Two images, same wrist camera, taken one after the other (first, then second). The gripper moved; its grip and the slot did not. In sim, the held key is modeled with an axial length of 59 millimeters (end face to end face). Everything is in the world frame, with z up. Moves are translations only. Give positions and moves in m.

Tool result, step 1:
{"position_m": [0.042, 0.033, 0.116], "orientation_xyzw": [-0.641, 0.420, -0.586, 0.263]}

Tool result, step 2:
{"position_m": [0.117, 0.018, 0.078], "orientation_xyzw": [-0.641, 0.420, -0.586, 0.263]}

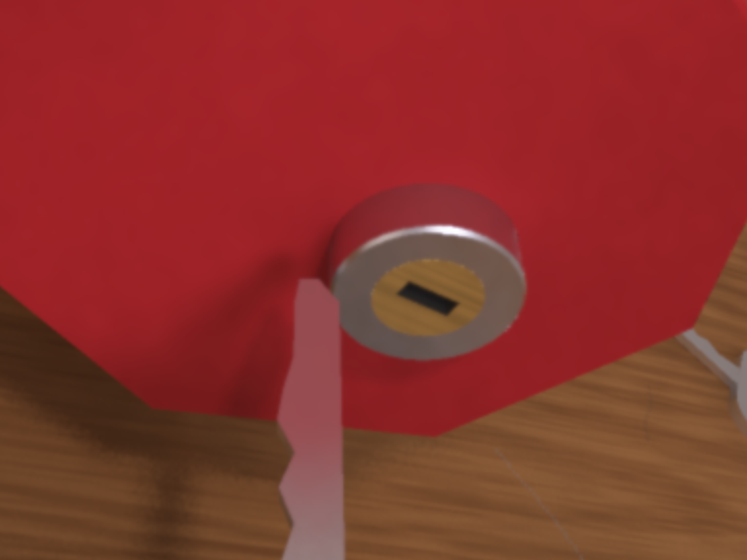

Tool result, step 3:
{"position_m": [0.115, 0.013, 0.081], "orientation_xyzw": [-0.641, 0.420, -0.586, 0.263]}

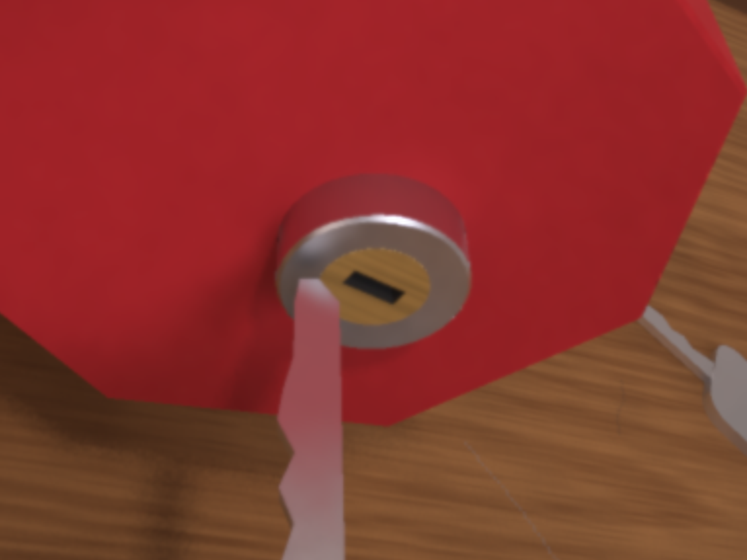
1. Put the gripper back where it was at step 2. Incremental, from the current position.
[0.002, 0.005, -0.003]
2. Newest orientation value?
[-0.641, 0.420, -0.586, 0.263]
